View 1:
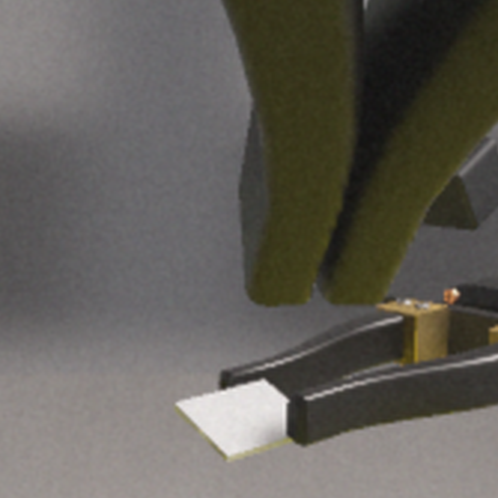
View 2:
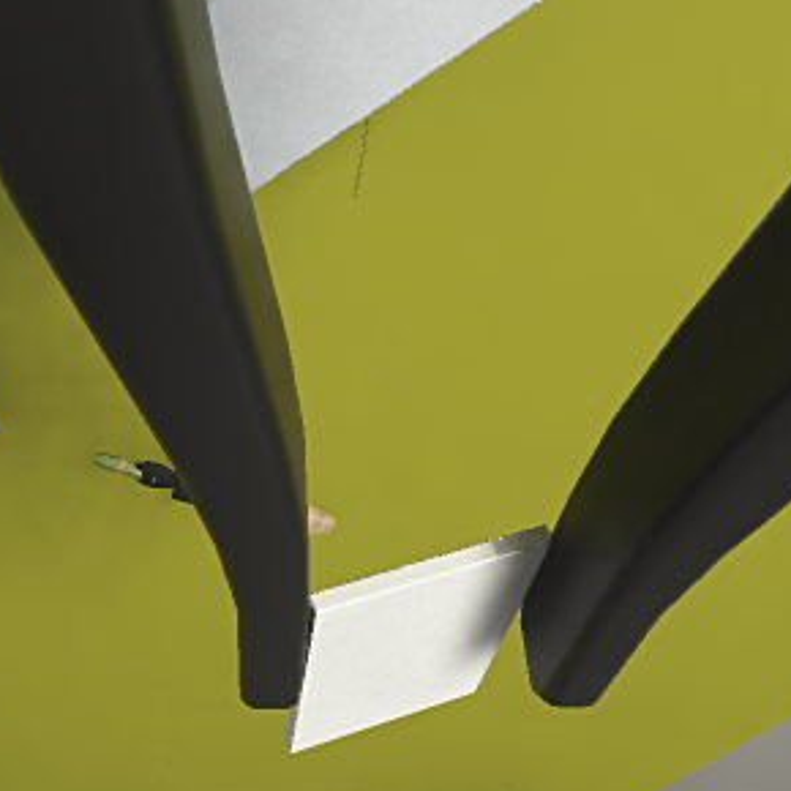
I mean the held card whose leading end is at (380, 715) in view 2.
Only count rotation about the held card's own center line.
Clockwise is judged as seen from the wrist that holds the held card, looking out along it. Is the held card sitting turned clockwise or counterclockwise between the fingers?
counterclockwise
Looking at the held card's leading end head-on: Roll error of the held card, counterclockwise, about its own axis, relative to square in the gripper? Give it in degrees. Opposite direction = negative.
-20.0
